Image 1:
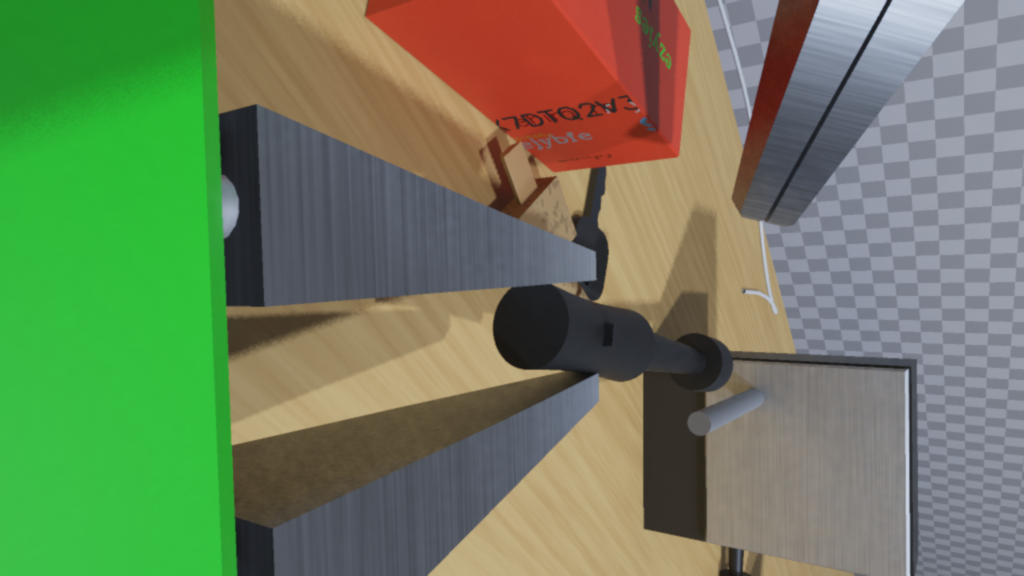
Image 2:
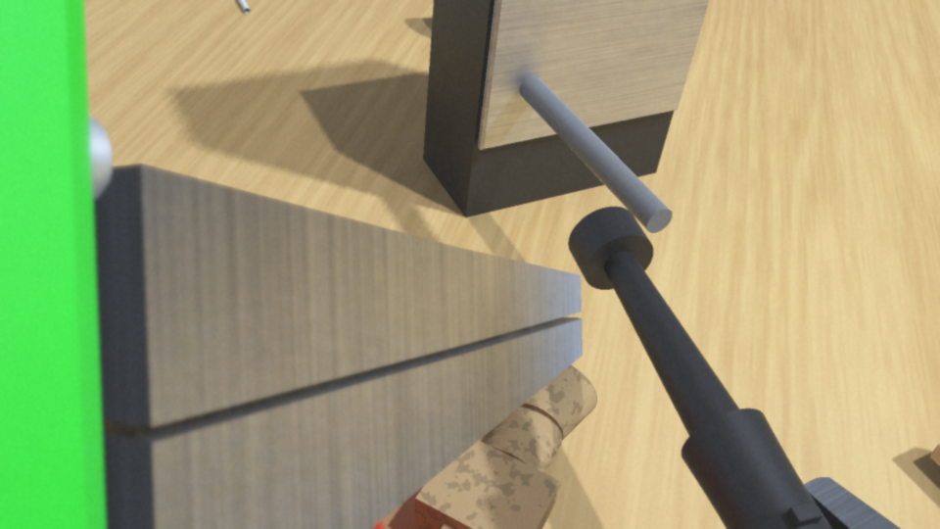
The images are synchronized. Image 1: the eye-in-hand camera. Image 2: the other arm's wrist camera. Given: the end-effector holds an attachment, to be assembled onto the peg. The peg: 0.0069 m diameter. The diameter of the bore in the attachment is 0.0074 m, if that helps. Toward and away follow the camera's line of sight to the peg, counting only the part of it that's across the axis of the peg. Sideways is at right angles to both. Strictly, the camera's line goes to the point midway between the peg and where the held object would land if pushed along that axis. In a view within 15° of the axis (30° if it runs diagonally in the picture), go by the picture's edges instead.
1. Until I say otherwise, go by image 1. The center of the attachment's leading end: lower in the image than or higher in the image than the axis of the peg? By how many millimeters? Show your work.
Leading end at (705, 364), peg at (699, 423)
Gap along the axis ≈ 1.3 mm
Pushed straight on, it lands at (707, 363)
Its miss has a component of 53.4 px up in the image
Scale that way ≈ 3.59 px/mm
Offset = 53.4 / 3.59 = 14.9 mm
Answer: 14.9 mm higher
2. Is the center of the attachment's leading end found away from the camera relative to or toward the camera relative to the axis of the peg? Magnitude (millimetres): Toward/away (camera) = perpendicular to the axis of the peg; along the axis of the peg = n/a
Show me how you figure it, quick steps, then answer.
Image 1: leading end at (705, 364), peg at (699, 423)
Image 2: leading end at (601, 233), peg at (659, 221)
Let g be the gap along the axis, d the offset away from image 1's camera, and s the offset downward in image 1
s ≈ -14.8 mm
In image 1 it looks -9.5 mm out along the axis: 0.36 g + 0.93 d + 0.1 s = -9.5
In image 2 it looks -6.7 mm out along the axis: 0.83 g + 0.53 d + 0.19 s = -6.7
Solving: g = 1.1 mm, d = -9.0 mm
Answer: 9.0 mm toward
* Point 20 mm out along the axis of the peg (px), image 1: (674, 435)
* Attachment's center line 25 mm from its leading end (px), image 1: (672, 356)
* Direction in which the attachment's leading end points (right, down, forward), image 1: [0.58, 0.17, 0.80]
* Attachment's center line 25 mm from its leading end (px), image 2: (650, 316)
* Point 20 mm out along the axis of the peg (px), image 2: (713, 277)
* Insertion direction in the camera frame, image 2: [-0.44, -0.63, 0.64]
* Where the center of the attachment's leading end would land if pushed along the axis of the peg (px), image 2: (598, 229)
